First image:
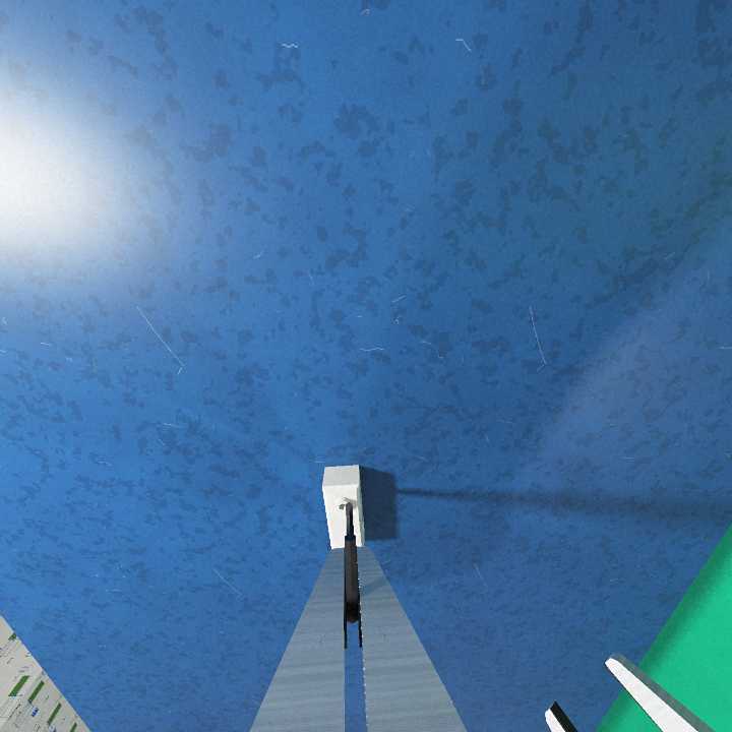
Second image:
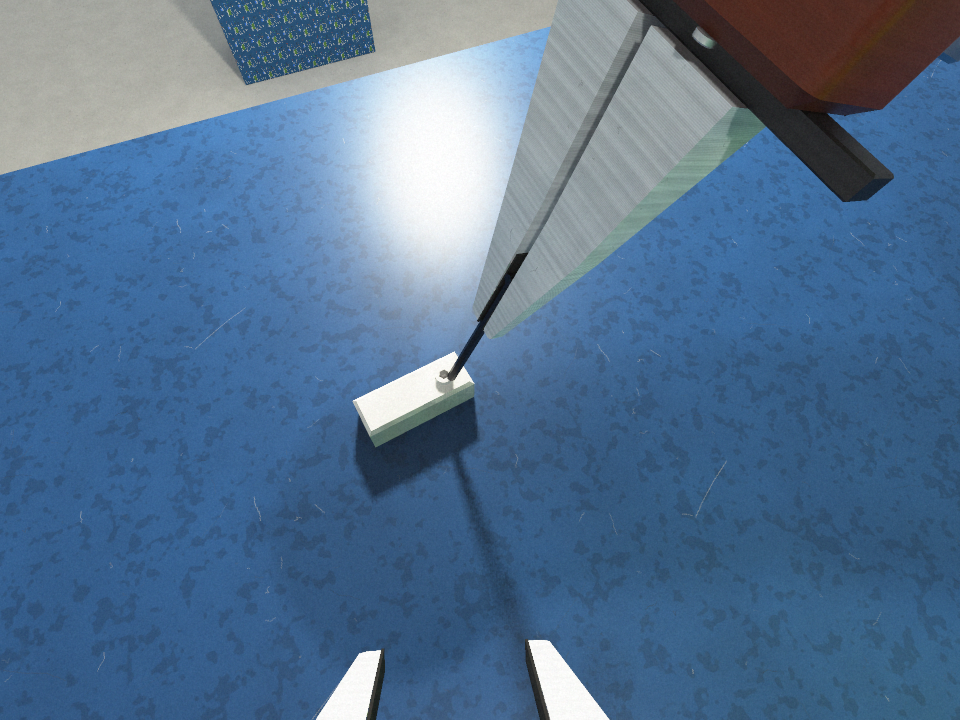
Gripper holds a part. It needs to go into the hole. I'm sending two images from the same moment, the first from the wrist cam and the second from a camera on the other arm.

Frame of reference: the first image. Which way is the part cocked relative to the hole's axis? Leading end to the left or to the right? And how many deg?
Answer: 1° left
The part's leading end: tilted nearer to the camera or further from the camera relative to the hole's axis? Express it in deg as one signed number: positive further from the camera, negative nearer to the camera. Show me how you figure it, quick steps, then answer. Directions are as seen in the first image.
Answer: If it were straight, the part would be seen about 48° from end-on
It's seen about 26° from end-on
Its rear end leans 48 - 26 = 22° nearer to the camera, so its leading end points further from the camera
So: 22
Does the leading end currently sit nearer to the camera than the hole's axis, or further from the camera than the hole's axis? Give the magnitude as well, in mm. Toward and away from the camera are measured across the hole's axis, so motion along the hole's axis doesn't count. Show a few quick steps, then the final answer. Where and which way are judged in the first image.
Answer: The first image: leading end at (349, 505), hole at (342, 507)
The second image: leading end at (450, 377), hole at (443, 374)
Let g be the gap along the axis, d the offset away from the first image's camera, and s the offset to the right in the first image
s ≈ 3.4 mm
In the first image it looks -0.9 mm out along the axis: 0.74 g + 0.67 d - 0.01 s = -0.9
In the second image it looks 3.0 mm across the axis (right is positive): -0.96 d + 0.27 s = 3.0
Solving: g = 0.8 mm, d = -2.2 mm
So: 2.2 mm nearer
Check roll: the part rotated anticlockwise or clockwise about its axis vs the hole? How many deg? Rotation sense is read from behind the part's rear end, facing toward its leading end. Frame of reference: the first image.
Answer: Can't tell exactly from this view: probably between 25° clockwise and 4° anticlockwise. A closer look or another angle would help.
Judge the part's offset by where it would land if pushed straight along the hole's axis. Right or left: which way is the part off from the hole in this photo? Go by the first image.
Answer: It's off to the right.
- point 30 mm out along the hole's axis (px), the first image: (339, 560)
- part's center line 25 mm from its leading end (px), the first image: (349, 532)
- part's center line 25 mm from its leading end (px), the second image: (469, 347)
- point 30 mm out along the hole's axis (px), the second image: (440, 342)
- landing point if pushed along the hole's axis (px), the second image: (450, 378)
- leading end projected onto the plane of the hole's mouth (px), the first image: (349, 504)
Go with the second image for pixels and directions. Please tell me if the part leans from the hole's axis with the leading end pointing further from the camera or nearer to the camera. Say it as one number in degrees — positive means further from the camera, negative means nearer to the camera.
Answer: -5
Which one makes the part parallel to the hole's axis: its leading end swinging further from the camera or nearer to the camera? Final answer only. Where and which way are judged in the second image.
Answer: further
